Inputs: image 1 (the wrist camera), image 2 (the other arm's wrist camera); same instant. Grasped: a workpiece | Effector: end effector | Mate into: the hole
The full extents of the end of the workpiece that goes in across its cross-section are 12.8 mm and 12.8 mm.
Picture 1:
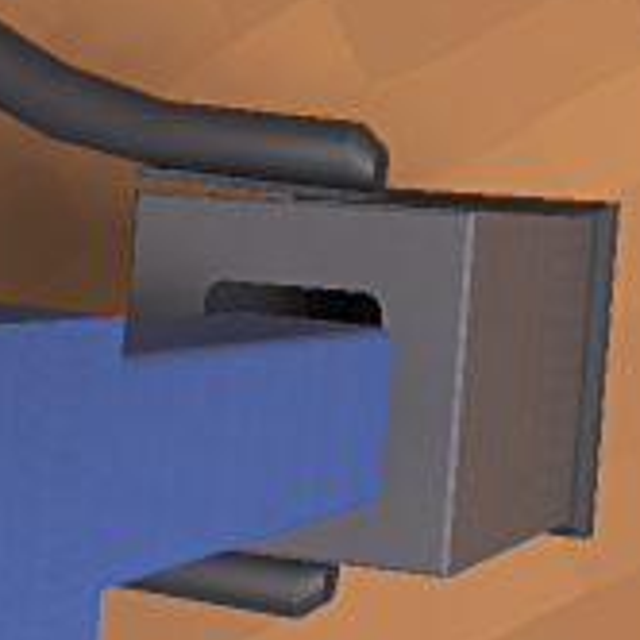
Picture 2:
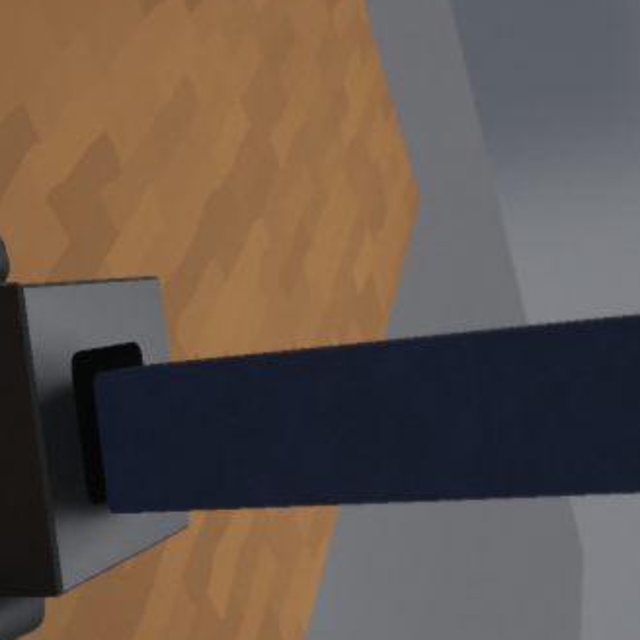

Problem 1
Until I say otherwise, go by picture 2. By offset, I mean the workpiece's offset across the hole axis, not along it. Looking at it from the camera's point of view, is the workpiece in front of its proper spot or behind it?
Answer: behind
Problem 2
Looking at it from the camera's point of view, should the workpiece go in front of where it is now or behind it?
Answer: front
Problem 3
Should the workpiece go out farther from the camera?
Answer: No
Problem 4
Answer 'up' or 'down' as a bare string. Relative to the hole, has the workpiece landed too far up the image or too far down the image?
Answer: down
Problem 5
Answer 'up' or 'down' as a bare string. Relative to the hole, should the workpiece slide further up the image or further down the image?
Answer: up
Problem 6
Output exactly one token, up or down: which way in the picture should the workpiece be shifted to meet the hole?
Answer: up
